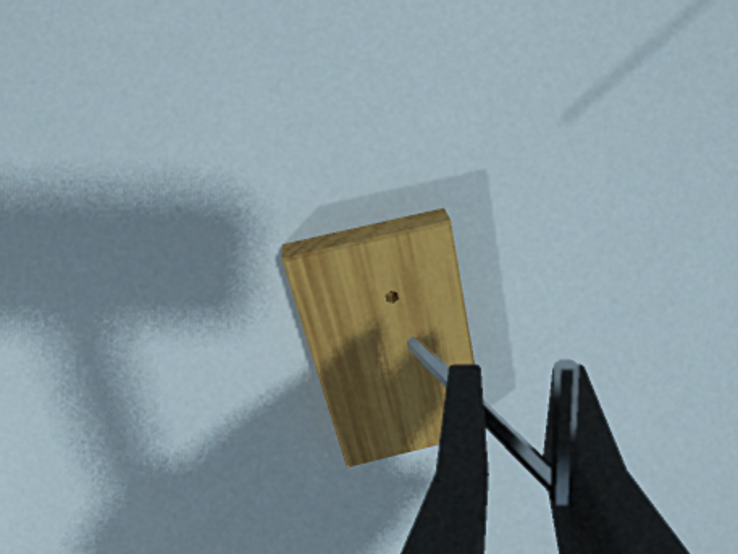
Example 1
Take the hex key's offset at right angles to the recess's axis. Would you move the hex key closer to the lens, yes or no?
No
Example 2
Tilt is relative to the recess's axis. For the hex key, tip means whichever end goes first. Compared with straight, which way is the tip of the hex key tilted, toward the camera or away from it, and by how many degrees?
Away from the camera, 3°
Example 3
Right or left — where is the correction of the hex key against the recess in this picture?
Left
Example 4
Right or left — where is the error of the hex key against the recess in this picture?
Right
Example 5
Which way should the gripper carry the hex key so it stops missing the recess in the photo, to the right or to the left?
It should carry it to the left.
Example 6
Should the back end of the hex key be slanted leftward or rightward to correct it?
It should be slanted leftward.
